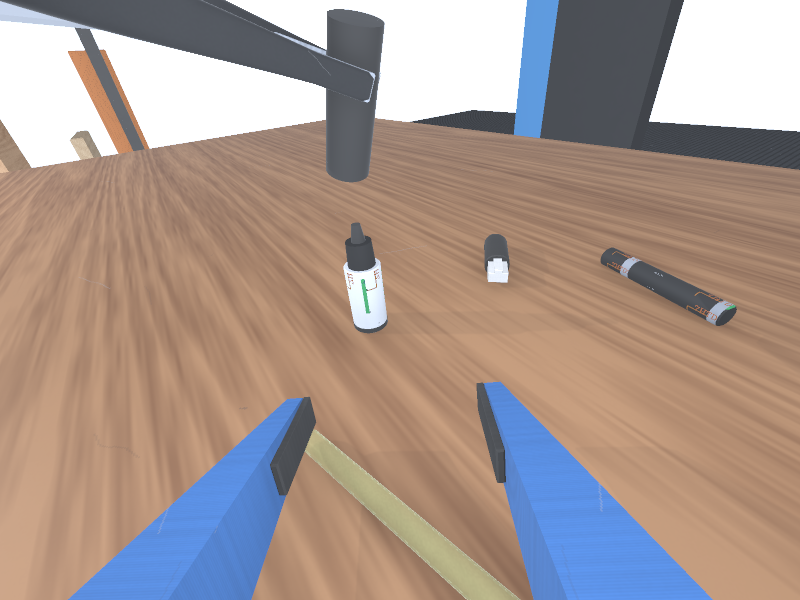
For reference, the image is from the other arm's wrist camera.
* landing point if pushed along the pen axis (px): [355, 224]
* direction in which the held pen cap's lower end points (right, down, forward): [-0.16, 0.64, 0.75]
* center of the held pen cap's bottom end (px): [347, 170]
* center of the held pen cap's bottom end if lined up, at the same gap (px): [347, 170]
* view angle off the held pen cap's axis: 60 deg
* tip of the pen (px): [355, 224]
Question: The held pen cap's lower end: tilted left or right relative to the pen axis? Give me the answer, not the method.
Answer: left
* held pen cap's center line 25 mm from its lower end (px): [350, 109]
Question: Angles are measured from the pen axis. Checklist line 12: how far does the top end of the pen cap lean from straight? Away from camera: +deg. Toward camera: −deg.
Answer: -17°
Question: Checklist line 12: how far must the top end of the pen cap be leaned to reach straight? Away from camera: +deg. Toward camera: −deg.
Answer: 17°
